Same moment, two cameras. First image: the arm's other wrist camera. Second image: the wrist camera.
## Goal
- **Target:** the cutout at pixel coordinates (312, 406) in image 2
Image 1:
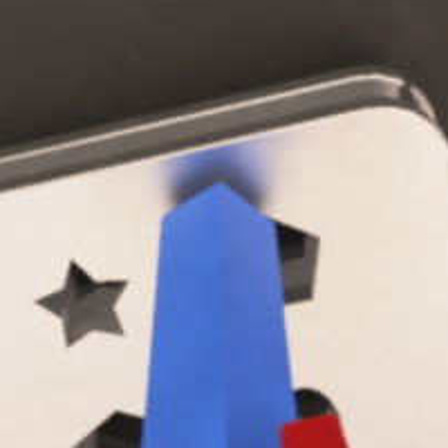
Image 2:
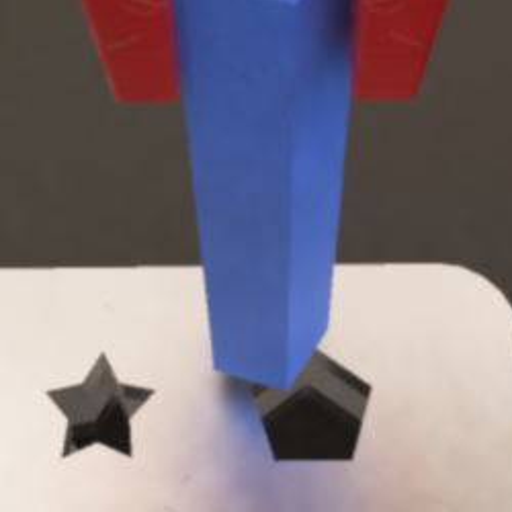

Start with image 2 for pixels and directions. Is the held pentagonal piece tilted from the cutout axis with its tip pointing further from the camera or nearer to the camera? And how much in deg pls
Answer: 0°
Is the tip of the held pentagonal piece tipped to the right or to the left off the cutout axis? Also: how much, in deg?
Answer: 0°
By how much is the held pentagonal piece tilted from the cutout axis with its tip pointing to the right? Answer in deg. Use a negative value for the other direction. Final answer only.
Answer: 0
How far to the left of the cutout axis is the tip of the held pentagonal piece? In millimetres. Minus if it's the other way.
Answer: +7.6
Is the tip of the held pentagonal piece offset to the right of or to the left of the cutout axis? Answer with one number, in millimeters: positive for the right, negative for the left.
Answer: -7.6
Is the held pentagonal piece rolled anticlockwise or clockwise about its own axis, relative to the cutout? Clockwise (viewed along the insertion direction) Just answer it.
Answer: clockwise
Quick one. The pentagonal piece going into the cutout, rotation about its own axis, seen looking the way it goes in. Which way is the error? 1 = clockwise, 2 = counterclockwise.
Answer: 1
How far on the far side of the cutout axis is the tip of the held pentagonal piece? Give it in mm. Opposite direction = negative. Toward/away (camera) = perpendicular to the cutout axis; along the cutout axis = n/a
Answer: +9.3
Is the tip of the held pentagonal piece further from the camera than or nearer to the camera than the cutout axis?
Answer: further
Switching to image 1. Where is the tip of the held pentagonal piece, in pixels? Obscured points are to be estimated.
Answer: (216, 235)
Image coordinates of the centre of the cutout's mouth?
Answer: (269, 265)
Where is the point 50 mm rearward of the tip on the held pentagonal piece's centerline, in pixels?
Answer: (218, 375)
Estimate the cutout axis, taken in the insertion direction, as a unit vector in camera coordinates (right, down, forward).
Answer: [0.04, -0.35, 0.94]
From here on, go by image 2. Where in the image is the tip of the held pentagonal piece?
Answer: (264, 332)
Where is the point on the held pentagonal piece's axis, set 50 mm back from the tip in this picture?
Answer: (262, 190)
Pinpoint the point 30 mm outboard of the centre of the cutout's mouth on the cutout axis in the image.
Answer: (317, 338)
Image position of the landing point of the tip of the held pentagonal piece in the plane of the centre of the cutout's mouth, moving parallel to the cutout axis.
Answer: (265, 345)
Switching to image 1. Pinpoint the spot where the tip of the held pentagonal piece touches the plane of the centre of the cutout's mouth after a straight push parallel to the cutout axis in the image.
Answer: (216, 223)
